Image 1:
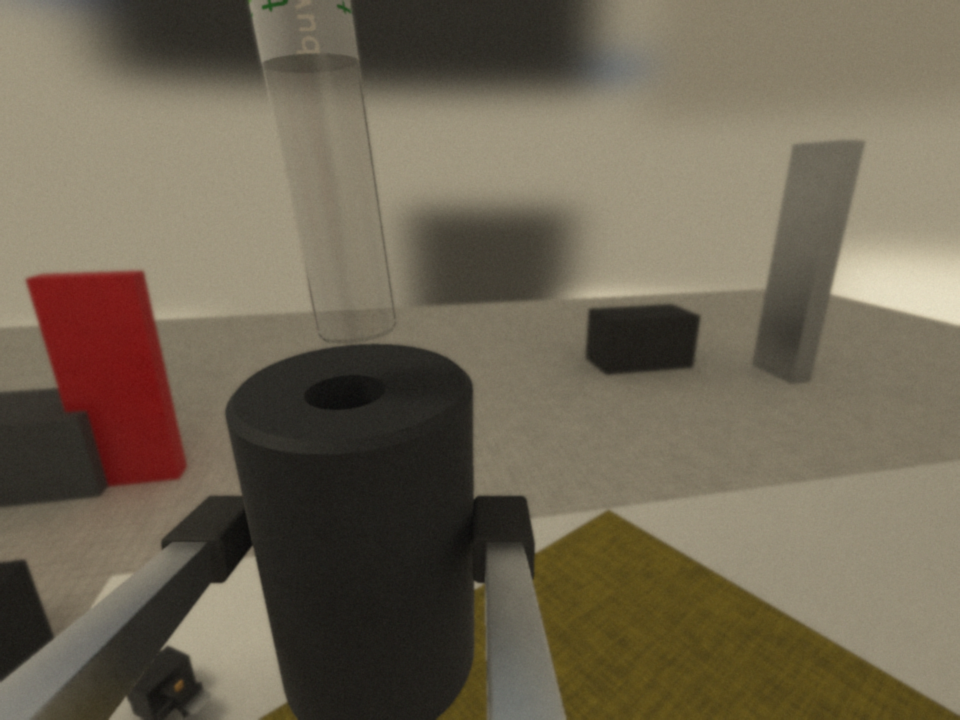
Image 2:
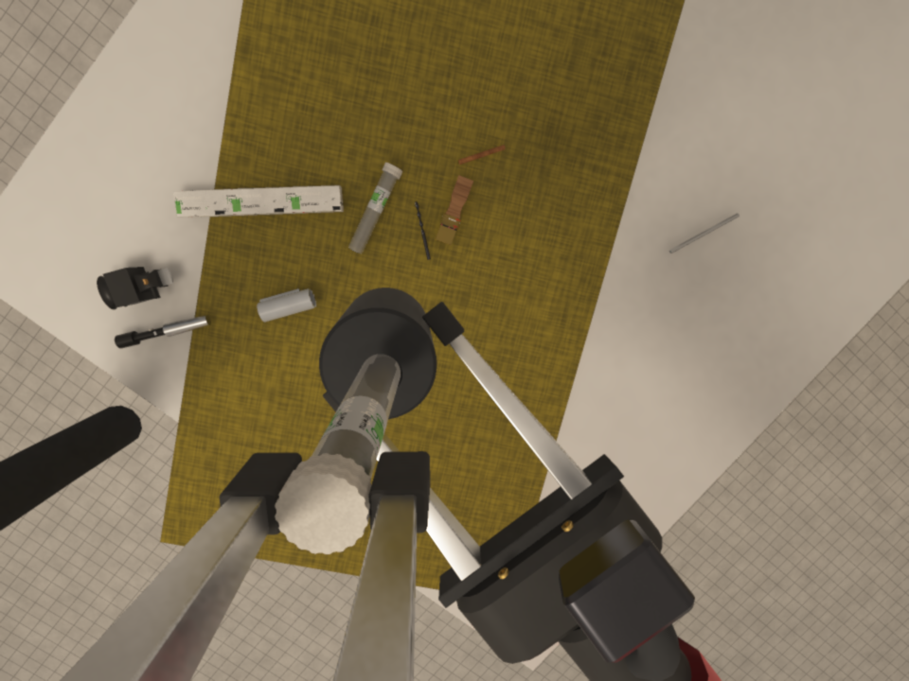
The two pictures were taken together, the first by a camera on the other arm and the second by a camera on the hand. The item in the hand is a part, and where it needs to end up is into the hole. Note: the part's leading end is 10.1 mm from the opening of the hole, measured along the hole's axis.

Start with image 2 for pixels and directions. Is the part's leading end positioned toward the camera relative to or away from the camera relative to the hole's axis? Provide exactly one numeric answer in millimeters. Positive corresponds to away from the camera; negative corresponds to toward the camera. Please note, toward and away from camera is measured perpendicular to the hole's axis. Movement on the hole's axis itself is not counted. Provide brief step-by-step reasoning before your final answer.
Image 2: leading end at (381, 371), hole at (383, 375)
Image 1: leading end at (358, 332), hole at (345, 391)
Let g be the gap along the axis, d the offset away from image 2's camera, and s the offset to the right in image 2
s ≈ -0.9 mm
In image 2 it looks -1.0 mm out along the axis: 0.29 g + 0.96 d + 0.01 s = -1.0
In image 1 it looks 10.2 mm out along the axis: 0.91 g - 0.18 d - 0.38 s = 10.2
Solving: g = 10.0 mm, d = -4.1 mm
=> -4.1
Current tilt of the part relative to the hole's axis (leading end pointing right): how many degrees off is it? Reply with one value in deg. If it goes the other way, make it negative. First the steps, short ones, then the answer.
Leading end at (381, 371)
50 mm back along its center line: (356, 432)
If it were straight, that would be at (371, 426)
The difference has a component of 14.0 px left
At about 3.93 px/mm, that's 14.0 / 3.93 = 3.6 mm
Its back end leans asin(3.6 / 50) = 4° that way, so its leading end points right
=> 4
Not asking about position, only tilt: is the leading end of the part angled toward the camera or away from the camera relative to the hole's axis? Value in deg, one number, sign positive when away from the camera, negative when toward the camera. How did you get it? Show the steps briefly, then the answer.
Leading end at (381, 371)
50 mm back along its center line: (356, 432)
If it were straight, that would be at (371, 426)
The difference has a component of 8.4 px away from the camera
At about 3.64 px/mm, that's 8.4 / 3.64 = 2.3 mm
Its back end leans asin(2.3 / 50) = 3° that way, so its leading end points toward the camera
=> -3
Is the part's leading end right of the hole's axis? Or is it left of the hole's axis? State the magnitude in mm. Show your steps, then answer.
Leading end at (381, 371), hole at (383, 375)
Gap along the axis ≈ 10.1 mm
Pushed straight in, it lands at (382, 364)
Its miss has a component of 2.5 px left
Scale that way ≈ 2.66 px/mm
Offset = 2.5 / 2.66 = 0.9 mm
=> 0.9 mm left
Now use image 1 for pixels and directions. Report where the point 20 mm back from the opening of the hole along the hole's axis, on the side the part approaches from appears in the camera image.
(333, 282)
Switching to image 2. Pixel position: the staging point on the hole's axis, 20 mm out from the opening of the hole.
(380, 391)
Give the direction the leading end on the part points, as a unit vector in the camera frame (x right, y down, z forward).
[-0.02, -0.25, 0.97]
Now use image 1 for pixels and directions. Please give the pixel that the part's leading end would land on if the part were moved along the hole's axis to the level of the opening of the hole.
(363, 383)
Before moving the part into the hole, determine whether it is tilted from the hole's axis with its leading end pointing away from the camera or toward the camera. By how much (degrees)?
3 deg toward
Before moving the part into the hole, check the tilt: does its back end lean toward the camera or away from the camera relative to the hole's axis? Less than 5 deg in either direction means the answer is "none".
none
